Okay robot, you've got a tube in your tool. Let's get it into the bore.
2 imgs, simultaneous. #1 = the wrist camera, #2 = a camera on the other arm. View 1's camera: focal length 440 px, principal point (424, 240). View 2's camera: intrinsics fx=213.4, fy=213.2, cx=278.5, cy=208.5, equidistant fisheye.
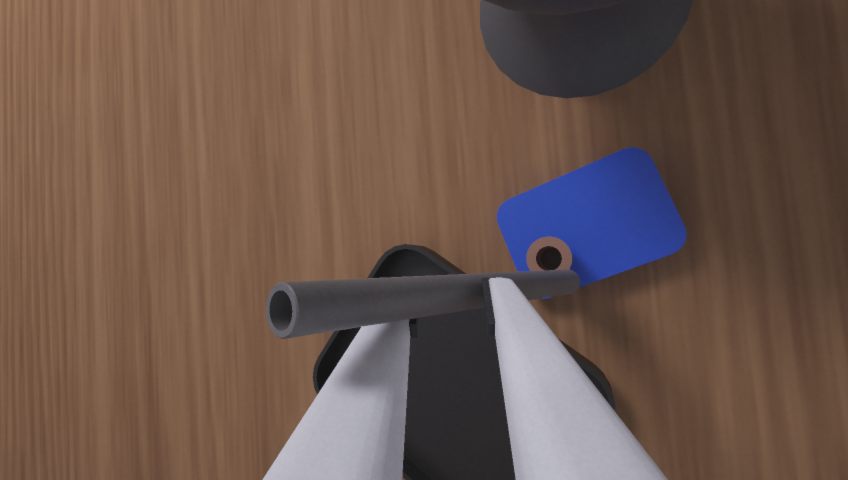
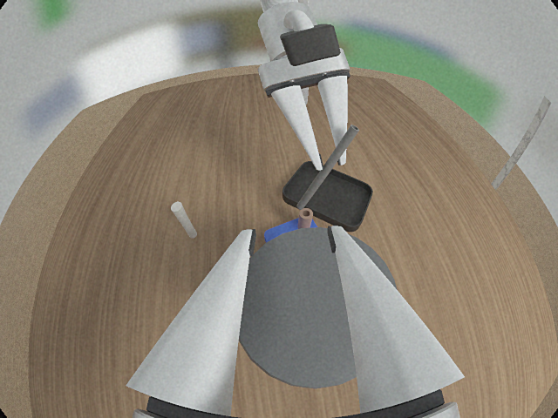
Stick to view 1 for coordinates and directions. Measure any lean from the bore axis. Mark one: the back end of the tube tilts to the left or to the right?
left

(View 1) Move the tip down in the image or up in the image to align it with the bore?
Up

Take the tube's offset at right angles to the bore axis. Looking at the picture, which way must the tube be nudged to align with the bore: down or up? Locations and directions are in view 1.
Up
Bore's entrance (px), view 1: (548, 258)
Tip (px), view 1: (567, 281)
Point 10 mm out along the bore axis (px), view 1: (547, 258)
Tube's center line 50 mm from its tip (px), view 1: (506, 287)
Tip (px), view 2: (300, 206)
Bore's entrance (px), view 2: (306, 213)
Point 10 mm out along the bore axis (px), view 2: (307, 208)
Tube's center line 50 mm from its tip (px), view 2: (317, 181)
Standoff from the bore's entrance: 2.9 mm
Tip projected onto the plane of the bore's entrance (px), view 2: (299, 208)
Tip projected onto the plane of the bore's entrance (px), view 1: (568, 281)

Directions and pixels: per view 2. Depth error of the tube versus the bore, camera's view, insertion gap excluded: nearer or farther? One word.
farther
